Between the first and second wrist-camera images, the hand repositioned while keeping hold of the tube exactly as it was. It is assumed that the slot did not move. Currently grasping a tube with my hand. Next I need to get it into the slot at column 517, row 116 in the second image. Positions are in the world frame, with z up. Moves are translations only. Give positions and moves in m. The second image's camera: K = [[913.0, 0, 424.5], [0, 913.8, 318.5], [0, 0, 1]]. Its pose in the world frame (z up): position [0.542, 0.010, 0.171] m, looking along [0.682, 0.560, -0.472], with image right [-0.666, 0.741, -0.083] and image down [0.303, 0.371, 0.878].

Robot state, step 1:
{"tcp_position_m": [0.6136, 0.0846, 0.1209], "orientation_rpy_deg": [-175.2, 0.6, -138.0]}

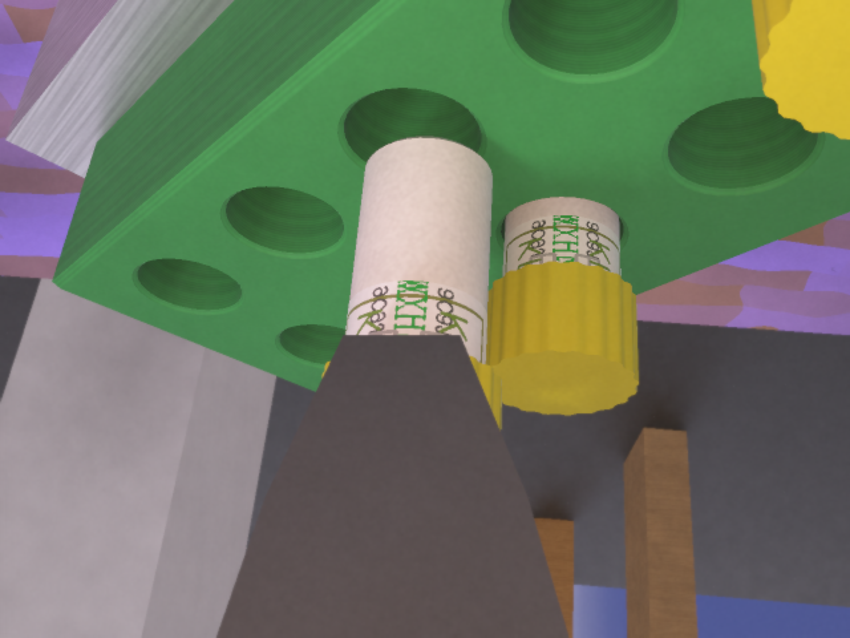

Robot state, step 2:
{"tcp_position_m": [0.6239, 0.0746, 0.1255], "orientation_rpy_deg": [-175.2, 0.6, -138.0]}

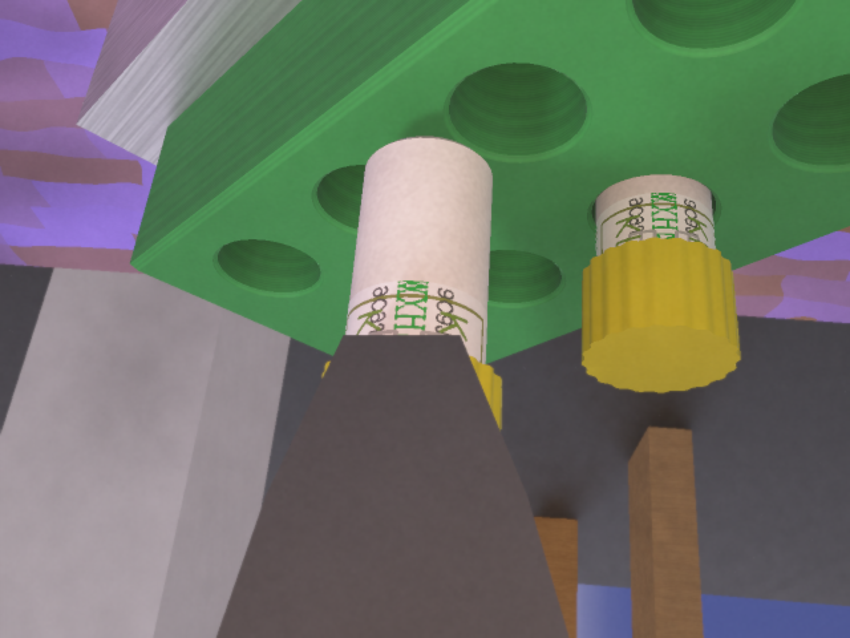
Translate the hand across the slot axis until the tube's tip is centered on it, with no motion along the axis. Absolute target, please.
[0.6129, 0.0804, 0.1255]

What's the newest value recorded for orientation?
[-175.2, 0.6, -138.0]

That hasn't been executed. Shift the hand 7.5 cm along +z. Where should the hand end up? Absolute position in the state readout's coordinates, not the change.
[0.6239, 0.0746, 0.2005]
